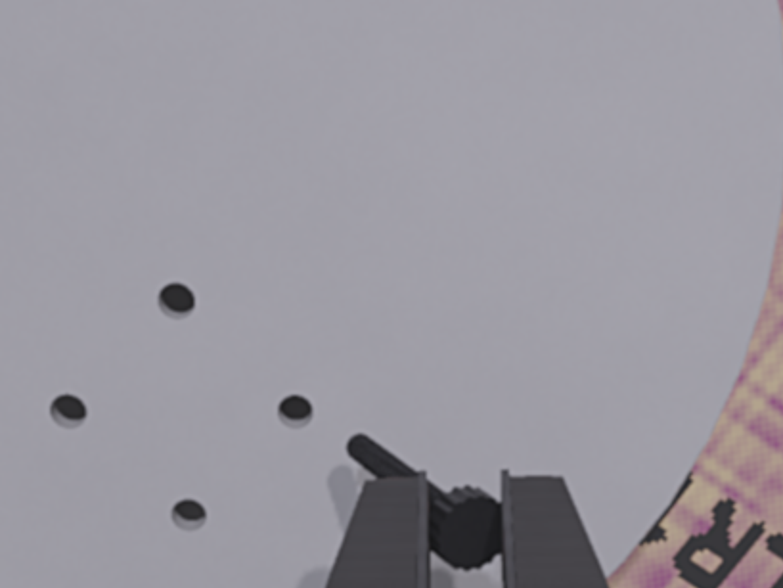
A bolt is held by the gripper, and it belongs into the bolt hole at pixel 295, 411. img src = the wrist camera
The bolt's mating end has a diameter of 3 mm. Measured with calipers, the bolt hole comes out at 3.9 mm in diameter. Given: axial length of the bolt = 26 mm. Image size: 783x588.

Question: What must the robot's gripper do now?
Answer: Tilt the bolt's rear end 21.8 degrees left, pivoting on its tip. Move the bolt 6.7 mm left and 0.6 mm to the near side. Then guide it straight in.
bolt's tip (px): (358, 446)
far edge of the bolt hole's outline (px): (295, 428)
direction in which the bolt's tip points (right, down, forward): [-0.46, -0.35, 0.82]
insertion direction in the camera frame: [-0.10, -0.39, 0.92]
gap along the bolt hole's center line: 9.3 mm
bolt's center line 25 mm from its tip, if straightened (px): (363, 541)
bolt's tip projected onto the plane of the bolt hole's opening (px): (356, 418)
